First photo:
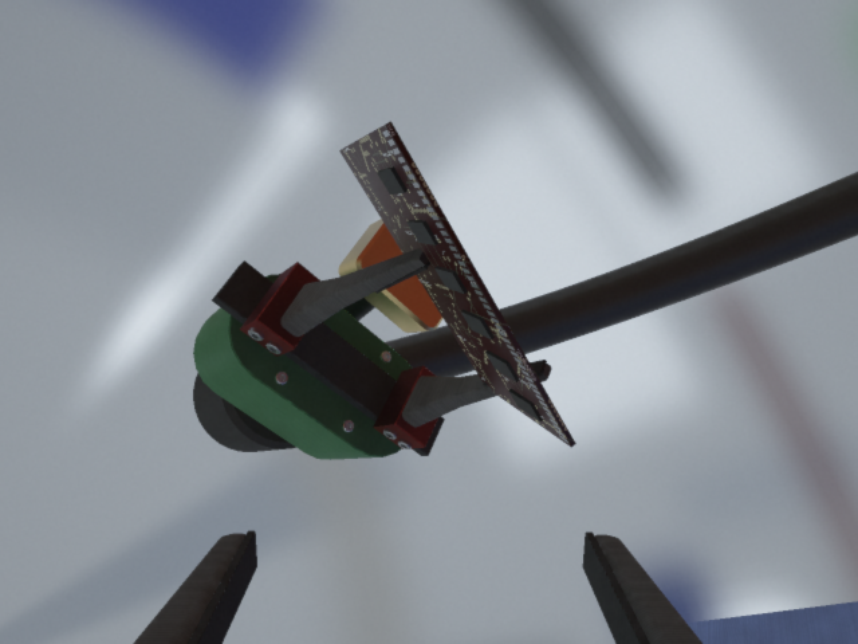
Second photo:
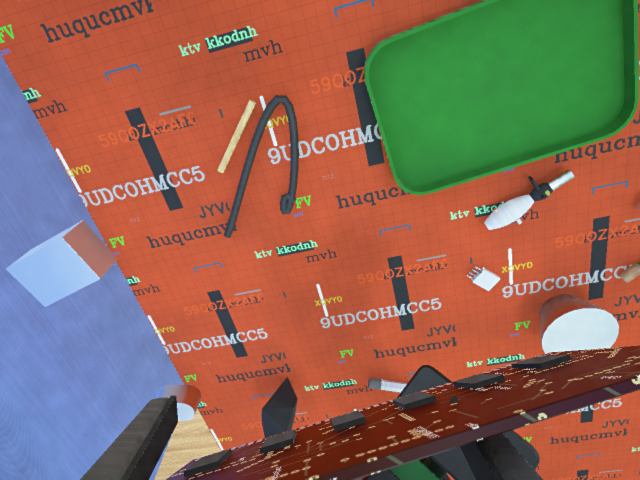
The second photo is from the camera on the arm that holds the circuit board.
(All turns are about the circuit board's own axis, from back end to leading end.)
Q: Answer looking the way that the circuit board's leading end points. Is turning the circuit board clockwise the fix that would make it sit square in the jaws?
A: Yes
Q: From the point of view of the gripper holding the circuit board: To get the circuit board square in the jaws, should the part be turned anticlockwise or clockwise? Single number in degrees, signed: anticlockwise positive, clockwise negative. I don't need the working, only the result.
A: -15.7
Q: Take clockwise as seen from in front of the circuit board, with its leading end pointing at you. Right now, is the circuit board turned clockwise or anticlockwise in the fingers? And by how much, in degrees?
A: Clockwise, 15.7°
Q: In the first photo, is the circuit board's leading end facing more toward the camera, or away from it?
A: Toward
